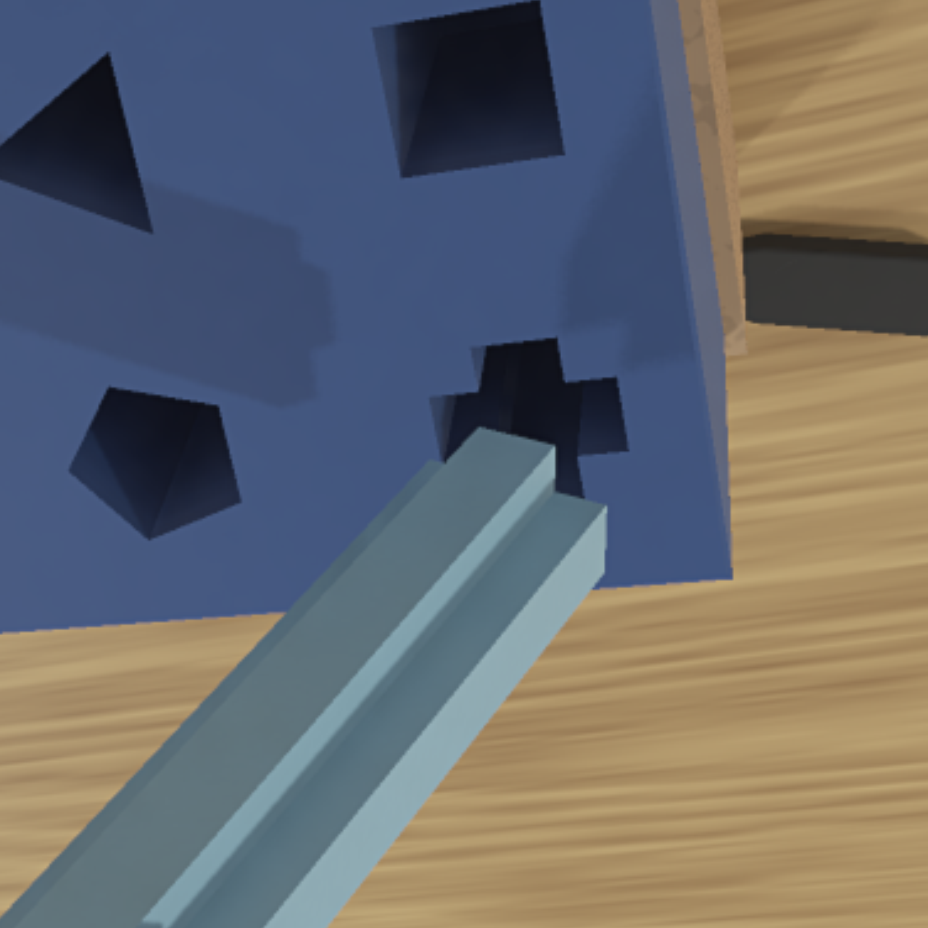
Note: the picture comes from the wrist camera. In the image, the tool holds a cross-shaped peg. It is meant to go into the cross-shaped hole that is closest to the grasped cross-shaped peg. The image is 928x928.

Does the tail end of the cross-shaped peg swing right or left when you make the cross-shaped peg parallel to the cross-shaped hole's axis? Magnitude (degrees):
right, 21°
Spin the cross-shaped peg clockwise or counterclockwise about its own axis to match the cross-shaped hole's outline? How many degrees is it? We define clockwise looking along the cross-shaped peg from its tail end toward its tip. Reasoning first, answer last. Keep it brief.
Across its tip, its midline runs from (430, 492) to (605, 539)
Matched to the cross-shaped hole, that would run from (431, 506) to (604, 524)
So it's rolled about 10° clockwise
Final answer: counterclockwise, 10°
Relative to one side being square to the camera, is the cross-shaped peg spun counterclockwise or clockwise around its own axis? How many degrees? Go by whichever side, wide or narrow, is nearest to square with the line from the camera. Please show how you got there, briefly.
Across its tip, its midline runs from (430, 492) to (605, 539)
Square to the camera, that would run from (442, 455) to (591, 575)
So it's rolled about 31° counterclockwise
Final answer: counterclockwise, 31°
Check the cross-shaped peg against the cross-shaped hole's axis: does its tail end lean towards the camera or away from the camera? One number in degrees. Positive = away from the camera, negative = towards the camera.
5
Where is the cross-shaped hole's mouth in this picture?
(527, 423)
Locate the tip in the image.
(515, 515)
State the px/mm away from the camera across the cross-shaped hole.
10.5
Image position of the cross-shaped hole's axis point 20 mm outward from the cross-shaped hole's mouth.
(512, 546)
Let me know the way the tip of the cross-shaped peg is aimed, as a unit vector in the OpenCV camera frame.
[0.60, -0.47, 0.65]
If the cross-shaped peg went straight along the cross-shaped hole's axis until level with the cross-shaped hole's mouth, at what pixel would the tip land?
(527, 423)
